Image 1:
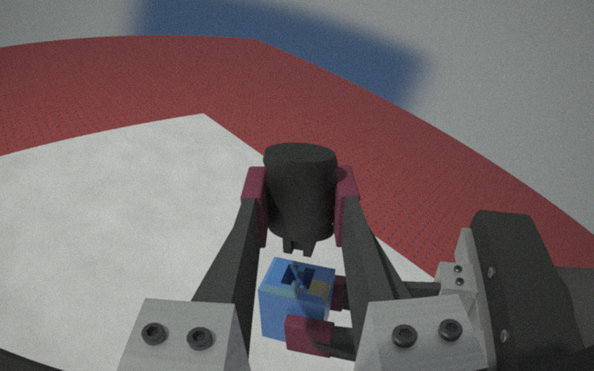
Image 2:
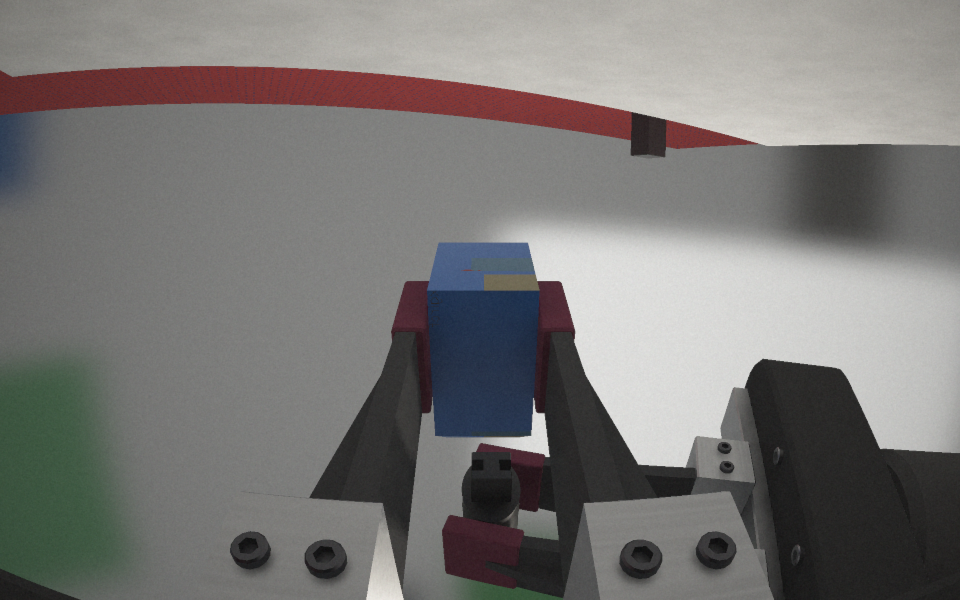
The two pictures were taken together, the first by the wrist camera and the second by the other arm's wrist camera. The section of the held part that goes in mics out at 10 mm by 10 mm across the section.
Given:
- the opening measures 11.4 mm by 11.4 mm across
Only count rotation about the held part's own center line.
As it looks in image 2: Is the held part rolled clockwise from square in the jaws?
no
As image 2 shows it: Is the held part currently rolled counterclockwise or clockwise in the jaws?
counterclockwise
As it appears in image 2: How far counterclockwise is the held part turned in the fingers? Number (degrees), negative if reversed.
15
